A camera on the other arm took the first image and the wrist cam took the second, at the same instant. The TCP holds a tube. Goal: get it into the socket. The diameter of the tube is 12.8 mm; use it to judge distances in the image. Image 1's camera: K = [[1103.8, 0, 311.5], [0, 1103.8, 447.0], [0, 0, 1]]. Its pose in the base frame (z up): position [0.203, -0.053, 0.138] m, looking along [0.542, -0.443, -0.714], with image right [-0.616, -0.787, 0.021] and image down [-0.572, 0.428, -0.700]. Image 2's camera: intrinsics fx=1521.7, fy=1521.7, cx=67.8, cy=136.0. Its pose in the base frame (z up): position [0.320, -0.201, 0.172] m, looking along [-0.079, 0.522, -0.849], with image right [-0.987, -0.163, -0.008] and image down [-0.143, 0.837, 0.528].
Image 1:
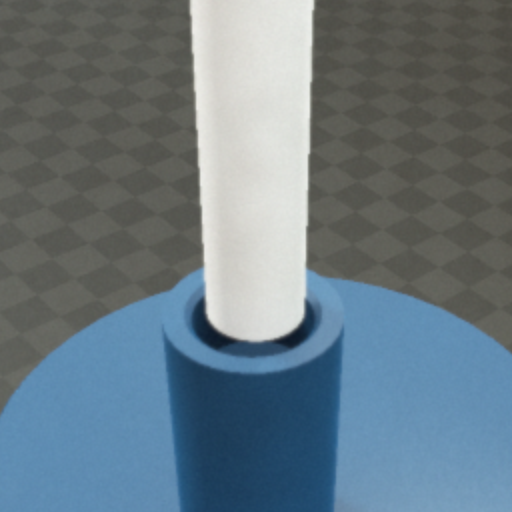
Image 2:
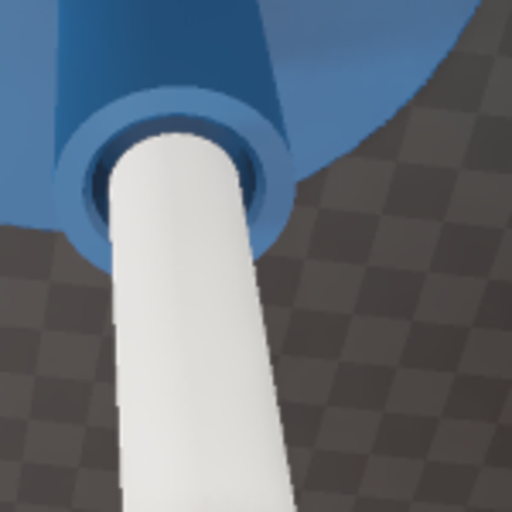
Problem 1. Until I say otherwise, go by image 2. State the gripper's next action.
It's lined up and straight, so slide it straight in.
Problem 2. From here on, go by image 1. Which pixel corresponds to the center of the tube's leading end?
(255, 309)
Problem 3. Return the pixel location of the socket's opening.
(253, 312)
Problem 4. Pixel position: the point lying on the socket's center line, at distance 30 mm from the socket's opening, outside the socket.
(248, 102)
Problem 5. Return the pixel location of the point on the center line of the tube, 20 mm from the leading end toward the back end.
(254, 177)
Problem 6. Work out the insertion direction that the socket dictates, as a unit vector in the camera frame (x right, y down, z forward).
[-0.02, 0.70, 0.71]
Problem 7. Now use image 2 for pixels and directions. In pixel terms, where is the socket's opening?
(174, 191)
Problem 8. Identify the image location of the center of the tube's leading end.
(174, 188)
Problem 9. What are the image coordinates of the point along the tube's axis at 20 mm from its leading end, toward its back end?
(187, 315)
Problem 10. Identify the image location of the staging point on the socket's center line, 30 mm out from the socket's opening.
(192, 394)
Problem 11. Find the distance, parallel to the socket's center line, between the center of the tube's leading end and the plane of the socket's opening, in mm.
0.2 mm
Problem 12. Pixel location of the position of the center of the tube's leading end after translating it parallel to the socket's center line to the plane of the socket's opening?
(174, 187)
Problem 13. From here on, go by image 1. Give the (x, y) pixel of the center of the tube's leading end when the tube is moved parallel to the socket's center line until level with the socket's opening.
(255, 310)
